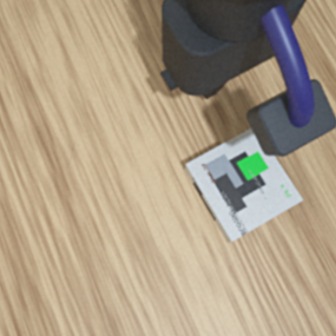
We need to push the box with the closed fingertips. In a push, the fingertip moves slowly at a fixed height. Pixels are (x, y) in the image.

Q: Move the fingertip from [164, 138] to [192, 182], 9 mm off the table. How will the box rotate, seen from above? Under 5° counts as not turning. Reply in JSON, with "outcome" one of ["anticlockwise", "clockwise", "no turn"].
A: {"outcome": "anticlockwise"}
